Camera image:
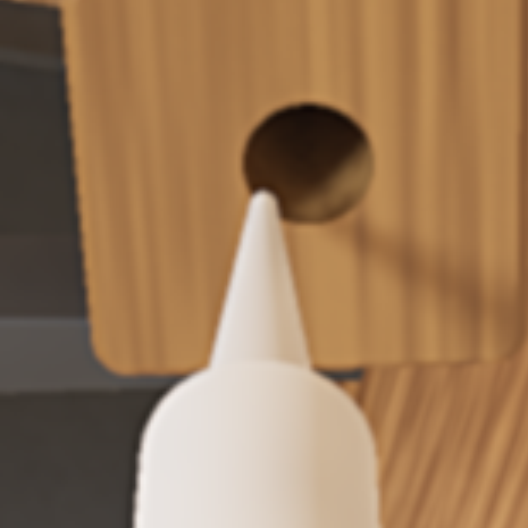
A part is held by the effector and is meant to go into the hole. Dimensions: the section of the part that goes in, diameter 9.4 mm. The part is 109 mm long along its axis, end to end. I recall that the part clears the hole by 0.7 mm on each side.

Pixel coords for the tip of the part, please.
(263, 203)
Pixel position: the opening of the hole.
(308, 164)
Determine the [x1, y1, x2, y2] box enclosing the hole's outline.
[241, 102, 374, 225]
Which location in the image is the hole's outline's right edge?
(374, 165)
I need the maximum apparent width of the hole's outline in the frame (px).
133
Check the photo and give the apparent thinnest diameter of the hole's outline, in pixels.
122
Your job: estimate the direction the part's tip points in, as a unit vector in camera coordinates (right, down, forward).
[-0.02, -0.59, 0.81]
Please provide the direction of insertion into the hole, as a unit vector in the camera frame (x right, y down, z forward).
[-0.02, -0.59, 0.81]
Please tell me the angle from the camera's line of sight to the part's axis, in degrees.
26
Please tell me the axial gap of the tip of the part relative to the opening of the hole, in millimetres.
3.8
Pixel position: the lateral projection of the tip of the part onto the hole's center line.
(308, 185)
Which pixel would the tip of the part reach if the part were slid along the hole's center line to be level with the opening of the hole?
(263, 182)
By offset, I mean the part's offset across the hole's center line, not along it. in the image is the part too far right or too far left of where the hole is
too far left
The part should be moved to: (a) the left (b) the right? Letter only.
b
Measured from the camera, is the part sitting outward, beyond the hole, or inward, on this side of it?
Outward
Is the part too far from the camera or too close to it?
Too far from the camera, by 1.6 mm.
